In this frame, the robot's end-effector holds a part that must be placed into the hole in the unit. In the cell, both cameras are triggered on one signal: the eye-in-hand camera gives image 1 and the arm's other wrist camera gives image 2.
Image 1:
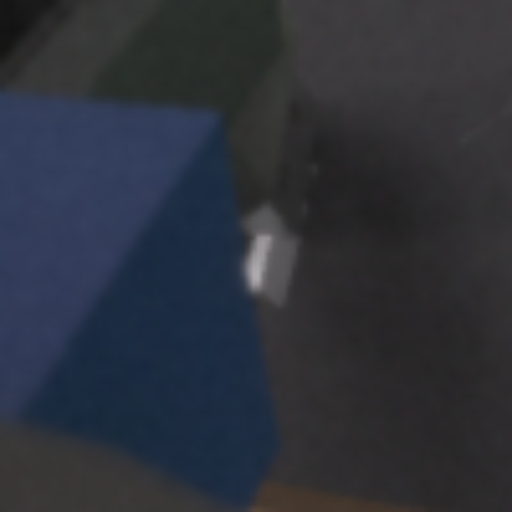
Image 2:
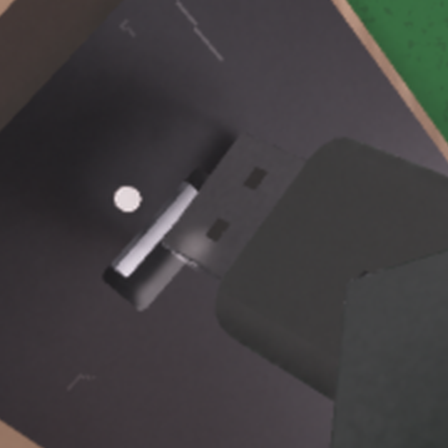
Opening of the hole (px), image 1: (271, 231)
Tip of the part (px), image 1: (283, 168)
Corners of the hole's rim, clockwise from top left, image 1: (260, 155), (318, 164), (282, 309), (223, 298)
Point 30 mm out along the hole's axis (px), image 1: (130, 78)
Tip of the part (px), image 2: (217, 201)
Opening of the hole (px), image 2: (170, 239)
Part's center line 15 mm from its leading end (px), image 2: (319, 252)
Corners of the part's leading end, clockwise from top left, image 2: (241, 130), (274, 161), (194, 270), (158, 242)
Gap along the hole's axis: 1.3 mm
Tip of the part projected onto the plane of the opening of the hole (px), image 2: (210, 197)
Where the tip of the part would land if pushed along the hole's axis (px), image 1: (288, 174)

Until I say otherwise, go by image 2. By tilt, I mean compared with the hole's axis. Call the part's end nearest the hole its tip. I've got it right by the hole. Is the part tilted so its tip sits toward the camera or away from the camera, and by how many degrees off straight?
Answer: Tip toward the camera, 2°

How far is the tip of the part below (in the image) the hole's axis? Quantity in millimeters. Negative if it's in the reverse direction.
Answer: -4.9

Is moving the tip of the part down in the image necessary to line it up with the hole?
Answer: Yes

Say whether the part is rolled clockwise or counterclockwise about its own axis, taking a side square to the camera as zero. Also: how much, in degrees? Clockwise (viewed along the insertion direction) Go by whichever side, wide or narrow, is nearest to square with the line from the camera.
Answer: Clockwise, 12°

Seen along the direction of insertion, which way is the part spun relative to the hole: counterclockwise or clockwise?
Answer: It's spun counterclockwise.

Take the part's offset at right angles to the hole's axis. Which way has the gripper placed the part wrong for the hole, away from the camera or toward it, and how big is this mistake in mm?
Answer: Away from the camera, 1.6 mm.

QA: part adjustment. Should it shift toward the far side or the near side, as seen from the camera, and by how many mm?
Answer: Near side, 1.6 mm
